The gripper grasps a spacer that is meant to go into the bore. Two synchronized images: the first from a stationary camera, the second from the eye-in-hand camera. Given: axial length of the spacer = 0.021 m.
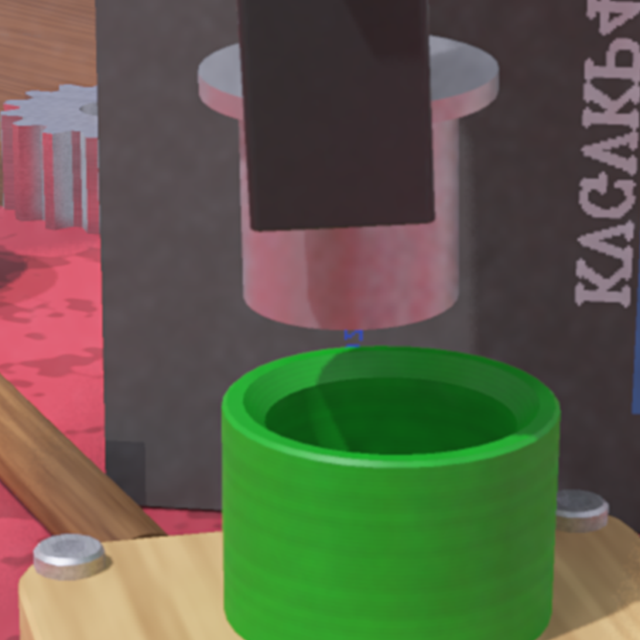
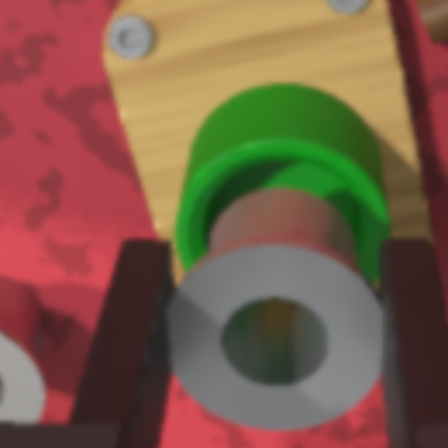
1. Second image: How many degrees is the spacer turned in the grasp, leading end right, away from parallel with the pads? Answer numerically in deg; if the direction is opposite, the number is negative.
1

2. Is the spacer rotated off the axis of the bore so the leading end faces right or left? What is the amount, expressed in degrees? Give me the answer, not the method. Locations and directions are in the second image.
Right, 1°

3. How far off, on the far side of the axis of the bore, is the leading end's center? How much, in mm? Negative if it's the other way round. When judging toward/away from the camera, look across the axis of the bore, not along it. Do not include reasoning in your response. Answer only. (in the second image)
-3.8

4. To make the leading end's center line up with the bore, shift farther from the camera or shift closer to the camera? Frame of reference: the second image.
Farther

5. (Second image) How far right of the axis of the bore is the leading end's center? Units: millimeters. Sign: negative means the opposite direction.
0.0

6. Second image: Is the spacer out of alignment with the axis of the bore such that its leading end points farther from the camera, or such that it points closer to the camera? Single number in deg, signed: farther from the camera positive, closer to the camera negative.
1
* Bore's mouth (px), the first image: (391, 400)
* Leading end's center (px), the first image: (351, 292)
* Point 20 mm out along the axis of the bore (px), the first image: (394, 192)
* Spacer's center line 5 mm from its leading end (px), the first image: (350, 240)
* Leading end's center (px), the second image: (282, 253)
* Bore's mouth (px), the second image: (282, 239)
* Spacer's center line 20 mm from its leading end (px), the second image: (275, 337)
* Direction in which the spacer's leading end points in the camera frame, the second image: [0.01, -0.43, 0.90]
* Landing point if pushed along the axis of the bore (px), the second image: (283, 215)
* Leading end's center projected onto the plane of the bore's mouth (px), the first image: (350, 399)

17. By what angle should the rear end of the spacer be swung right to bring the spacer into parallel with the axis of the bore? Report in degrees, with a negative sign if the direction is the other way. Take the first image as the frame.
1
